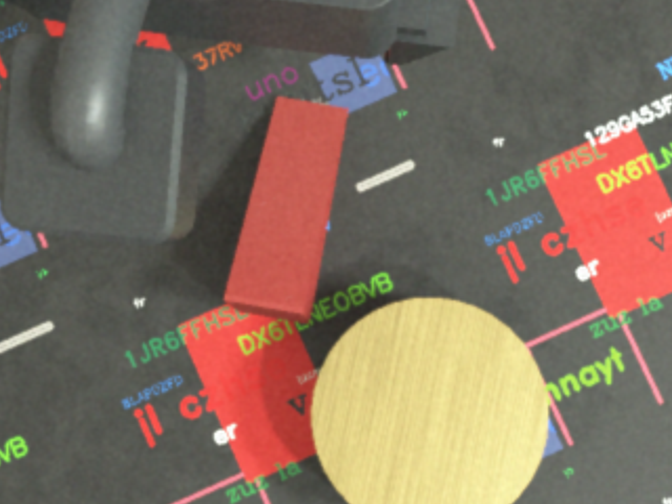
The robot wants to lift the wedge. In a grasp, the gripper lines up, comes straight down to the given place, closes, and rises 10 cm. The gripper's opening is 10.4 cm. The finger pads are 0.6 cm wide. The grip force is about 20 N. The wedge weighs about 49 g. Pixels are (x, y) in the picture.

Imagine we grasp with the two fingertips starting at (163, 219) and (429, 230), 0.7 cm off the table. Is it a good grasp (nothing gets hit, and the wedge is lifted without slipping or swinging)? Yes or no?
Yes
